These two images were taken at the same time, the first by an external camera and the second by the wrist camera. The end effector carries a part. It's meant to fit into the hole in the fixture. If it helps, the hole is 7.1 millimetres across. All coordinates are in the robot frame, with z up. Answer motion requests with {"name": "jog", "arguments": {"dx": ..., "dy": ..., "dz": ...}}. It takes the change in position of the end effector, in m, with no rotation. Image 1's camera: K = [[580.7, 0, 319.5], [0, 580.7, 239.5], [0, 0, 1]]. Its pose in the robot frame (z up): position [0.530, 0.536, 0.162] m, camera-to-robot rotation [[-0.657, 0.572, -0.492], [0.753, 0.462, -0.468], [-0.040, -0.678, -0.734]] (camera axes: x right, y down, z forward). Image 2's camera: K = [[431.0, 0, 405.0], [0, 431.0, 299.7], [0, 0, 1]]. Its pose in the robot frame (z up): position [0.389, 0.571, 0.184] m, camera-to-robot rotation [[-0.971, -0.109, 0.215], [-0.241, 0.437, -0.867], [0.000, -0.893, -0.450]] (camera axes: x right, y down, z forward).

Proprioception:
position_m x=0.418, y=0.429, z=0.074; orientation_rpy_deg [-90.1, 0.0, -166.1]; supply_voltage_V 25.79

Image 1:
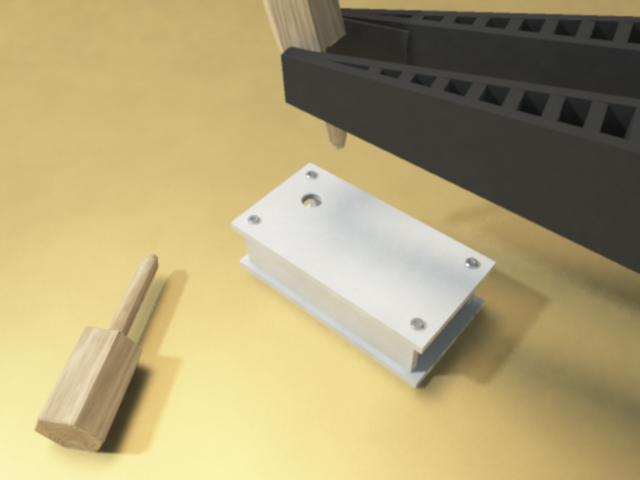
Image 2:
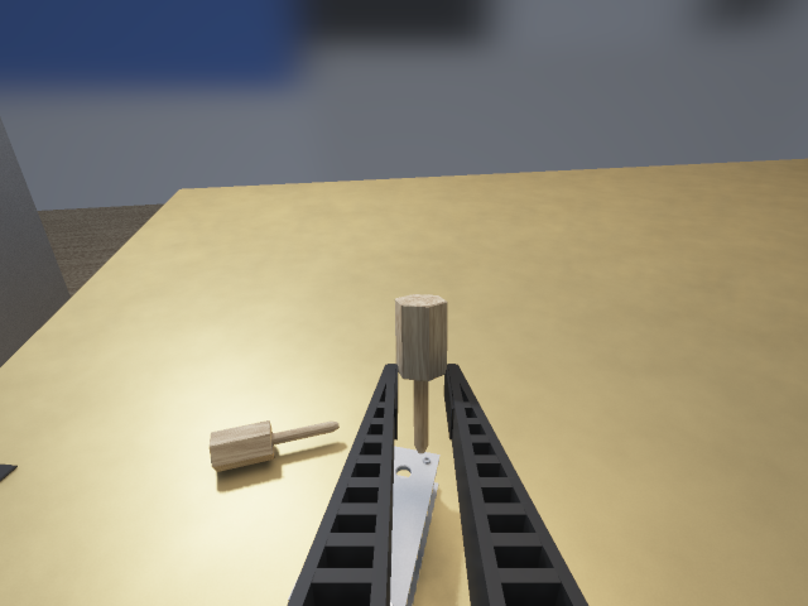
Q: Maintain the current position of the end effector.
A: {"name": "jog", "arguments": {"dx": 0.000, "dy": 0.000, "dz": 0.000}}
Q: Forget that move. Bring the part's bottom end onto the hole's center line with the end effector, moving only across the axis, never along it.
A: {"name": "jog", "arguments": {"dx": 0.009, "dy": -0.005, "dz": 0.000}}
